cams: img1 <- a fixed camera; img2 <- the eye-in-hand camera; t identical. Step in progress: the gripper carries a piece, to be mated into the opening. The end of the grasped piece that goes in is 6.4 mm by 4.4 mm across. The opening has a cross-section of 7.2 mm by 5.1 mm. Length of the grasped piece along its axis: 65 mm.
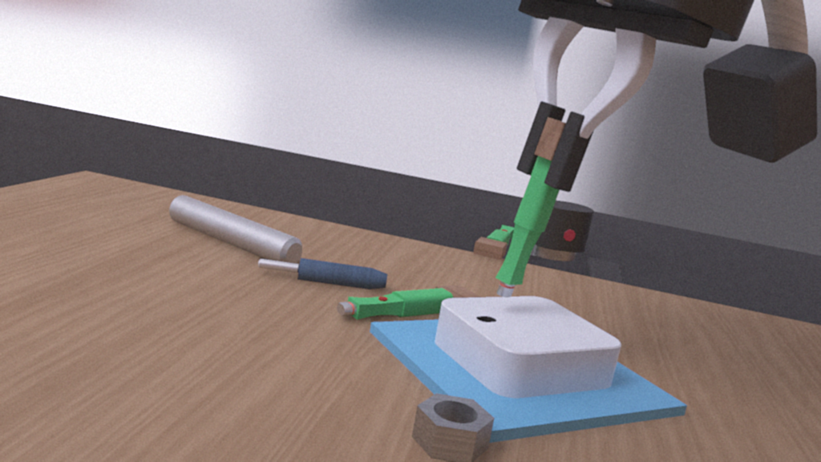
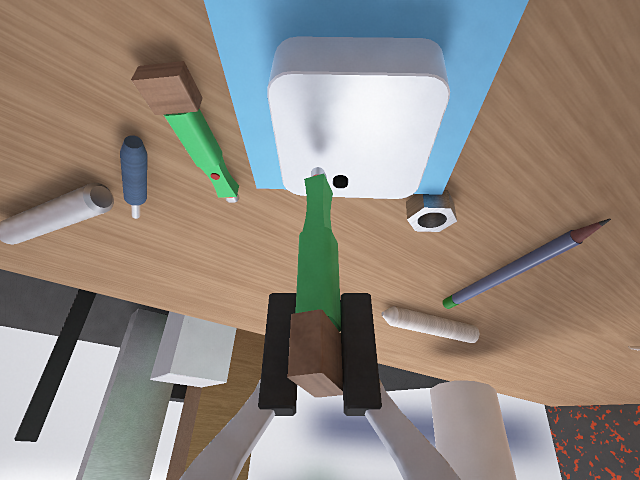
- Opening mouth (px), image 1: [486, 319]
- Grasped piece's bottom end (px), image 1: [503, 294]
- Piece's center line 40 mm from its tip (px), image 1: [541, 192]
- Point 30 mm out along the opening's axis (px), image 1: [502, 237]
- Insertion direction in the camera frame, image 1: [-0.16, 0.96, 0.24]
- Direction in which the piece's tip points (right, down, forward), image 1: [-0.31, 0.92, 0.22]
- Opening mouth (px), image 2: [340, 181]
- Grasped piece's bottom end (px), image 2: [318, 174]
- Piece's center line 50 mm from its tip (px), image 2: [318, 317]
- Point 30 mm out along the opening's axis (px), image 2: [337, 256]
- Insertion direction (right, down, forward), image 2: [0.06, -0.86, 0.50]
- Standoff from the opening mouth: 6 mm
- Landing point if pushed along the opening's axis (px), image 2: [320, 159]
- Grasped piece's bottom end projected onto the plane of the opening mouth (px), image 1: [500, 310]
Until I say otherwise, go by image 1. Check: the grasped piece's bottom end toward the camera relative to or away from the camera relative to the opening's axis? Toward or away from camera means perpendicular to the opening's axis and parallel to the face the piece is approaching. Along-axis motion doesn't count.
Away
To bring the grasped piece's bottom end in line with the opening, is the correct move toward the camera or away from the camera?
Toward
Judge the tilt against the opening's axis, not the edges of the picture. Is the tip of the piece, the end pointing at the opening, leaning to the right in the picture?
No
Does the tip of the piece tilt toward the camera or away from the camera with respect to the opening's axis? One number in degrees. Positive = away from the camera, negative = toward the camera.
-2
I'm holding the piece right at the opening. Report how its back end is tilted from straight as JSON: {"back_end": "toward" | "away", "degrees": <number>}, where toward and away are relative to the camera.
{"back_end": "away", "degrees": 2}
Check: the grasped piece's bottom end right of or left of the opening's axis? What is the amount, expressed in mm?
Right, 4 mm
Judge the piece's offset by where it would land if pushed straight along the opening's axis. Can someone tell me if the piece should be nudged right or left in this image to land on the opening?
It should be nudged left.
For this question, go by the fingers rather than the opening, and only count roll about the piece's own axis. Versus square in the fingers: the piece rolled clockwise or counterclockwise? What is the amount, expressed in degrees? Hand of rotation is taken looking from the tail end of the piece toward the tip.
Counterclockwise, 20 degrees
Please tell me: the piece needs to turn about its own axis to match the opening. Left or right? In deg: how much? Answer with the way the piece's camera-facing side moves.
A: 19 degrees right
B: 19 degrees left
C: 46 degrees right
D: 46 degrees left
B
